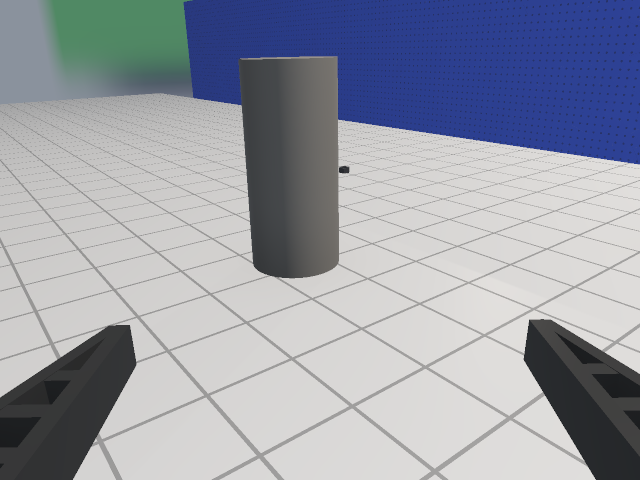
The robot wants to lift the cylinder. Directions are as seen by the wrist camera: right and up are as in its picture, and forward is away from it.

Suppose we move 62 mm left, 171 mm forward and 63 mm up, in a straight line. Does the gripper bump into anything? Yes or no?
Yes

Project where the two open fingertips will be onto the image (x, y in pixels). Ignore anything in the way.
(133, 167) and (289, 165)

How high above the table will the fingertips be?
56 mm
